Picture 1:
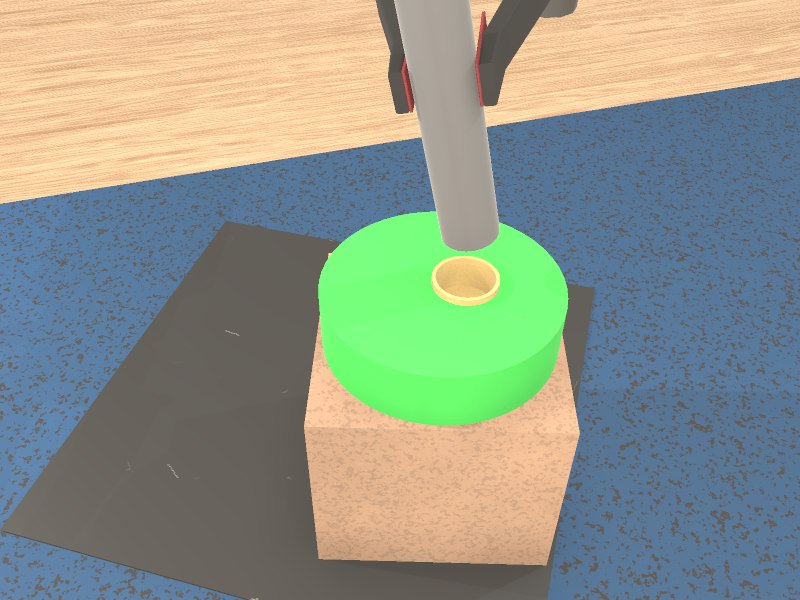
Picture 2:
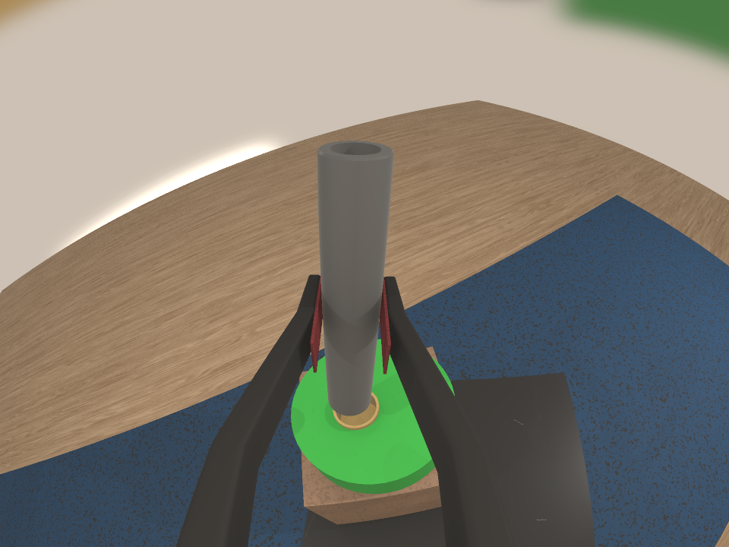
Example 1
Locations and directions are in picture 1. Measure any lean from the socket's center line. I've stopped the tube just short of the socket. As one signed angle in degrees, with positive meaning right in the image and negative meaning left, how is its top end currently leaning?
-11°

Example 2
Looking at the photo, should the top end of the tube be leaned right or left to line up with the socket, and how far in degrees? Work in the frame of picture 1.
Right, 11°

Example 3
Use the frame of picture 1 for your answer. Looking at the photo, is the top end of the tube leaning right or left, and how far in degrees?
Left, 11°

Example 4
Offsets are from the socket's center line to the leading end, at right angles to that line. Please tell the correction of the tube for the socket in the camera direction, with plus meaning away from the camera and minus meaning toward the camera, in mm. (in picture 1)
-4.6 mm

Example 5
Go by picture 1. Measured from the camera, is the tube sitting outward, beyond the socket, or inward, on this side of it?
Outward

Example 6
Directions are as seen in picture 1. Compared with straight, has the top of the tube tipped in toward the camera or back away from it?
It has tipped 4 degrees in toward the camera.
